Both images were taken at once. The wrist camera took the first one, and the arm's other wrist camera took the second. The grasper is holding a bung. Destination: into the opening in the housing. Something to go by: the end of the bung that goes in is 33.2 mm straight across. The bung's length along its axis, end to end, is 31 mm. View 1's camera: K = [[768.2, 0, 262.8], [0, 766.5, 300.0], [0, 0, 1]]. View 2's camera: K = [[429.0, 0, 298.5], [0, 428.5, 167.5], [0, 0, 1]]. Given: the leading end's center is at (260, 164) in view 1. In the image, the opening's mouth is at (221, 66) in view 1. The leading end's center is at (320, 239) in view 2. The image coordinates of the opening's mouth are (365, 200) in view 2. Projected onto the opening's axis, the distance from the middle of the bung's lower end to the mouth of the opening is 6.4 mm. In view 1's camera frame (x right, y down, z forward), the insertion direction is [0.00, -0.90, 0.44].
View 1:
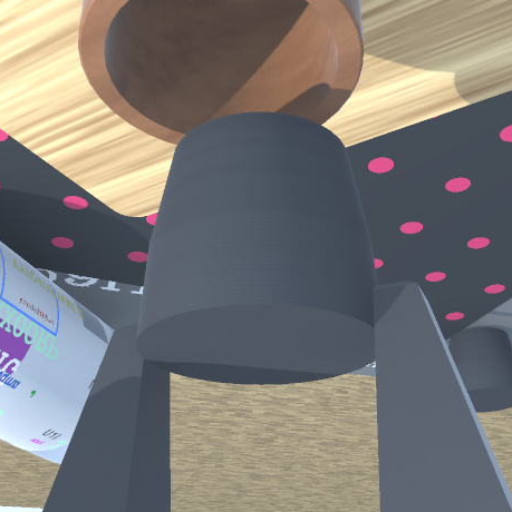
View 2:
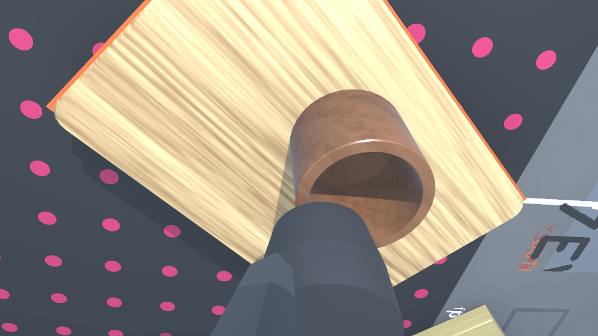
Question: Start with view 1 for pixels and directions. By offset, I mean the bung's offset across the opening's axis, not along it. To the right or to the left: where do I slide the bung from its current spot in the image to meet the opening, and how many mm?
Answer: To the left, 6 mm
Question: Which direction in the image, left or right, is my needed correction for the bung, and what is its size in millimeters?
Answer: Left, 6 mm
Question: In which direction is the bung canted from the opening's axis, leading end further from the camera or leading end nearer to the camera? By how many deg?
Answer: 3.9° nearer
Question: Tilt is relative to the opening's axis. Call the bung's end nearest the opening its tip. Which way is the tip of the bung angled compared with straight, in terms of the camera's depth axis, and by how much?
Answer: Toward the camera, 3.9°
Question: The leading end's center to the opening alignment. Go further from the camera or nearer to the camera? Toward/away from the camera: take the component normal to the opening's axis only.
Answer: nearer
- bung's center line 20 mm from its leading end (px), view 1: (260, 280)
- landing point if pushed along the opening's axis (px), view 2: (317, 224)
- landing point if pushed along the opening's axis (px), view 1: (260, 132)
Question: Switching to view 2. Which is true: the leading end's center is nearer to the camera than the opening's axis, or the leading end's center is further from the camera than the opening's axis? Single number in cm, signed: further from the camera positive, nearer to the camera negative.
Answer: 0.5
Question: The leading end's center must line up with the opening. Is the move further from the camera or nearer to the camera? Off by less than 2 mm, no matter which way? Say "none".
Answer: nearer
